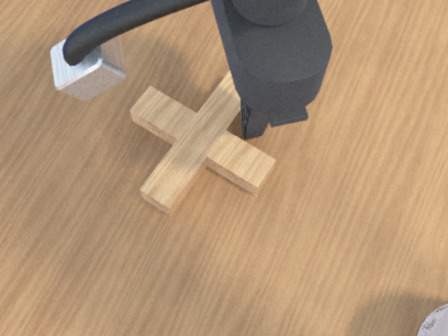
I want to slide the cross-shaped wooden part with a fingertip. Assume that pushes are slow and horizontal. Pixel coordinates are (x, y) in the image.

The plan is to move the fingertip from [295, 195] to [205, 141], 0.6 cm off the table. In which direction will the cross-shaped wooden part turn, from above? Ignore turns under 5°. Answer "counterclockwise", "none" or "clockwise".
none

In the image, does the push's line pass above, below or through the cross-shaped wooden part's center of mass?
Through it
